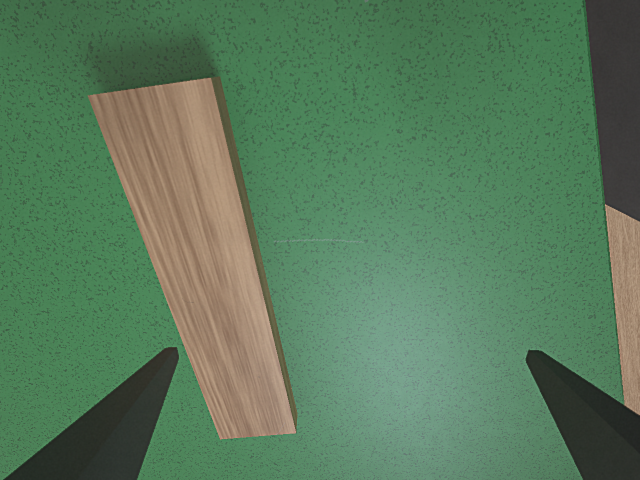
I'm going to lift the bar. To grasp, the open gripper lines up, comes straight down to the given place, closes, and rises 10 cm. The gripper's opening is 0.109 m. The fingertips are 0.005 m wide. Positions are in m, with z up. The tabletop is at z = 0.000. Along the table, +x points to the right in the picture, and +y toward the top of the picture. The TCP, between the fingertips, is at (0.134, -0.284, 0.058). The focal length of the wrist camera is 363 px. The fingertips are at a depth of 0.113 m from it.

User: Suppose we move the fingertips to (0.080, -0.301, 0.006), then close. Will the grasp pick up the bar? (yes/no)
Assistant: yes

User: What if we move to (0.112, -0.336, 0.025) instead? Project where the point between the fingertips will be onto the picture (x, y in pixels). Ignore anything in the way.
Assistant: (293, 388)

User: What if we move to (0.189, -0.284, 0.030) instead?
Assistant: (491, 301)

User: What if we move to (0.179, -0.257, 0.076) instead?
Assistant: (553, 321)

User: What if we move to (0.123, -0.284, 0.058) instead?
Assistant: (315, 353)

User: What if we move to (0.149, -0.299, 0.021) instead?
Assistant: (379, 315)

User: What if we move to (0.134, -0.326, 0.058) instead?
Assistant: (347, 440)

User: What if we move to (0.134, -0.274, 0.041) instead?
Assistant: (350, 296)

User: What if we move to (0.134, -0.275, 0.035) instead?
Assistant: (348, 287)
